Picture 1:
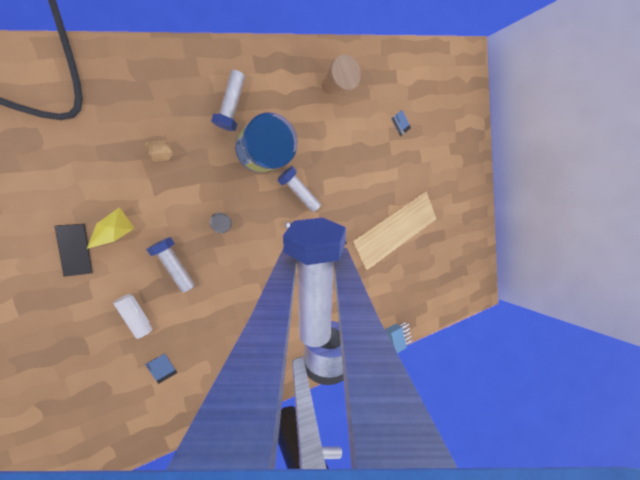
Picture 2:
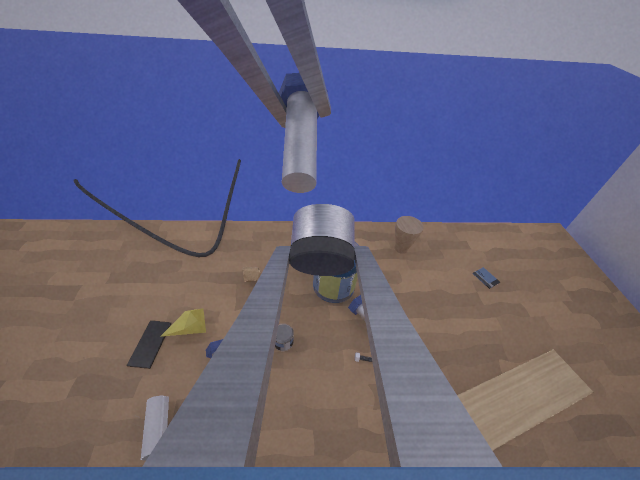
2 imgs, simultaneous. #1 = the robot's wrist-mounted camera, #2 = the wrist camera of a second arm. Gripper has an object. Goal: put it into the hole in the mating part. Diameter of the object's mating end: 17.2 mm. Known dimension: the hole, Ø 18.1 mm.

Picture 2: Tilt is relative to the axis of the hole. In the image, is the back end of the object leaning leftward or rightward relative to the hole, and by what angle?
Leftward, 3°

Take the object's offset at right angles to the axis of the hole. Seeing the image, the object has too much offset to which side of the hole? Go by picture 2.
The left

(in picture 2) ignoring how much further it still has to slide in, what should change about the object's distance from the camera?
make it farther

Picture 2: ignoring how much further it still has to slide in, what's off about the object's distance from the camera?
it's too close
